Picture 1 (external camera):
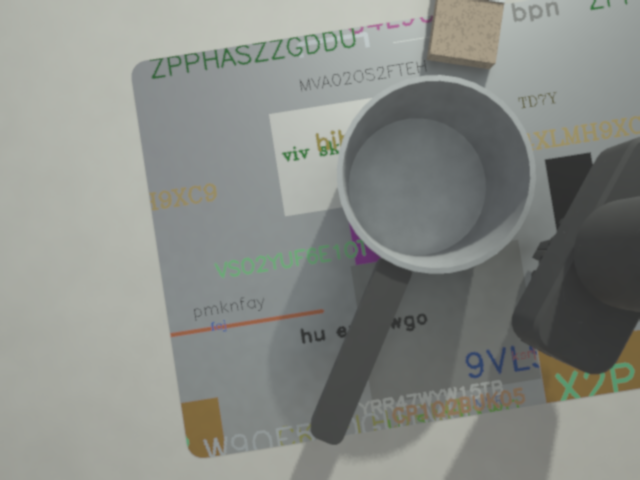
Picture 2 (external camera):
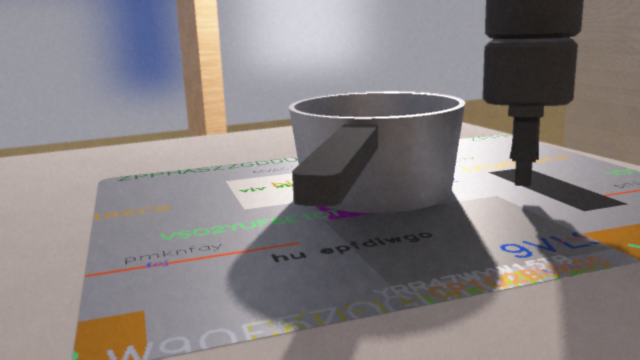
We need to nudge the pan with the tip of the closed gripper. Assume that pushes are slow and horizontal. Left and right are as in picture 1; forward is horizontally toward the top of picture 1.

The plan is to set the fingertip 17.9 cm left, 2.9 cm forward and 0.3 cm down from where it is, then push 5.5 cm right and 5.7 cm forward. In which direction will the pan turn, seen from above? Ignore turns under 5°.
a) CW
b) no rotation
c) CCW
a
